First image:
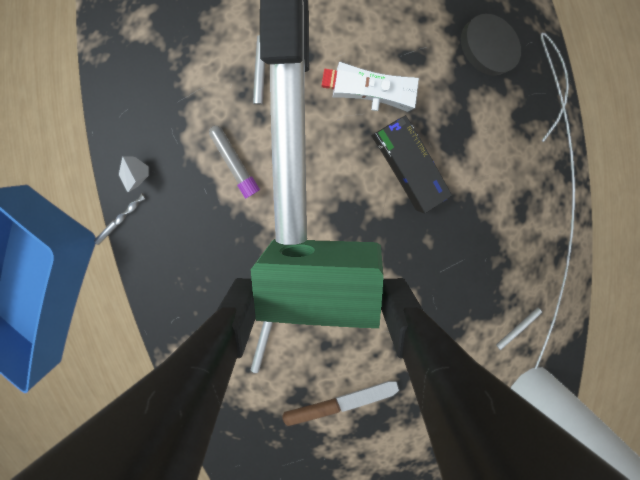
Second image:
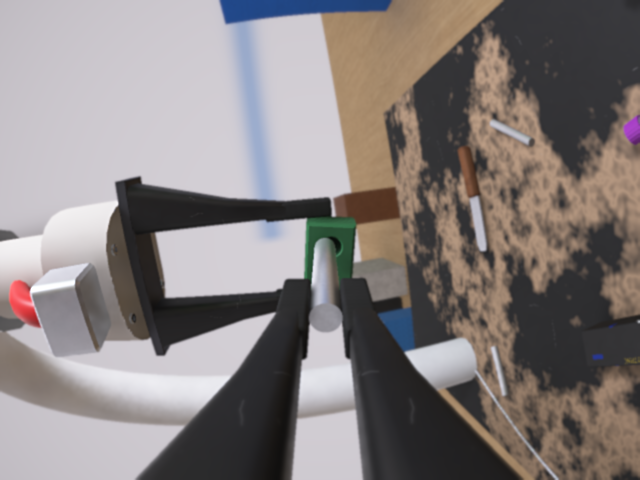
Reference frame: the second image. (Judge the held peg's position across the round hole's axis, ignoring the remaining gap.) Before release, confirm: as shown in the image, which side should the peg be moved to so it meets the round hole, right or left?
Right
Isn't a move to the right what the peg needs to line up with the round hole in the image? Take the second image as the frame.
Yes
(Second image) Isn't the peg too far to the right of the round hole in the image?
No
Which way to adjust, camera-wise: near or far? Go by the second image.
Far.
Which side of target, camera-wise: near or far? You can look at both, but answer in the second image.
Near.
